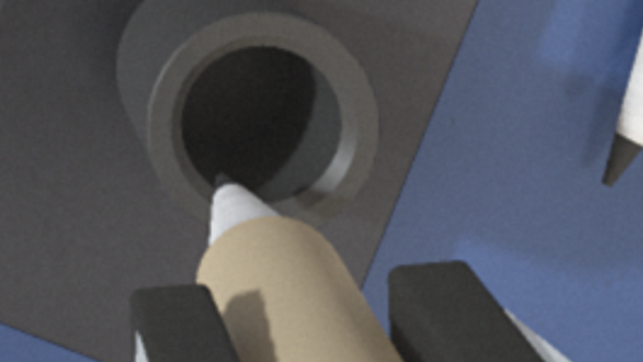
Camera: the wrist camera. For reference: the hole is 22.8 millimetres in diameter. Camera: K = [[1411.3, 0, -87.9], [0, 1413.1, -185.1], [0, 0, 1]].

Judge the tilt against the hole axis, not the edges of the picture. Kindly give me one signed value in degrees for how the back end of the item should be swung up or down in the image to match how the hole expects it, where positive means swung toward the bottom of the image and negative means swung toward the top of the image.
-2.0°

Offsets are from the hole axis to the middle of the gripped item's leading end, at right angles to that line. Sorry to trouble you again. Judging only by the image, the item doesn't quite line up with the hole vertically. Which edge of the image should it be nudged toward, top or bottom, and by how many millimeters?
Top, 5.6 mm

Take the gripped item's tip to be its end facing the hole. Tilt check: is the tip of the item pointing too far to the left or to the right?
right

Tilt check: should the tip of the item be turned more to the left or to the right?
left

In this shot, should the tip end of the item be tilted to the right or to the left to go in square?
It should be tilted to the left.

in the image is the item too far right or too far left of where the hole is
too far left
